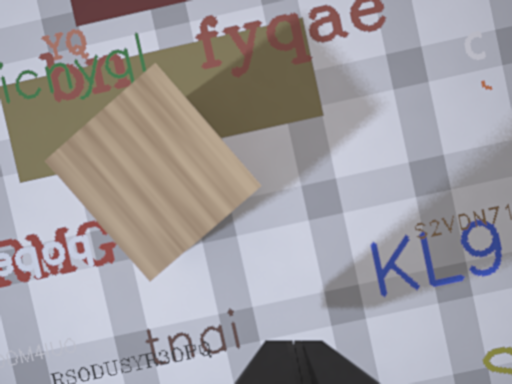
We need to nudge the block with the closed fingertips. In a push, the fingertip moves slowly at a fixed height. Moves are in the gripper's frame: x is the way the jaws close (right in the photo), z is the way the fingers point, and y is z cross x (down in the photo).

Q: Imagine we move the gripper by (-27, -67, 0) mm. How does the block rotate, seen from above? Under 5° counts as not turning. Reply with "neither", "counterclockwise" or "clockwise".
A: counterclockwise

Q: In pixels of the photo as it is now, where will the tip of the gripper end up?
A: (206, 135)

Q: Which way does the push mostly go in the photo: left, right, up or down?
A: up

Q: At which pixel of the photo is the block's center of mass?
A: (170, 175)

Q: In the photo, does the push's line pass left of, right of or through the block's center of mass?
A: Right of it

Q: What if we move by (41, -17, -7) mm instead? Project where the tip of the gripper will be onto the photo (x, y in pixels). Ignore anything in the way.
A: (437, 302)

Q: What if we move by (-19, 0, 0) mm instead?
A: (233, 349)
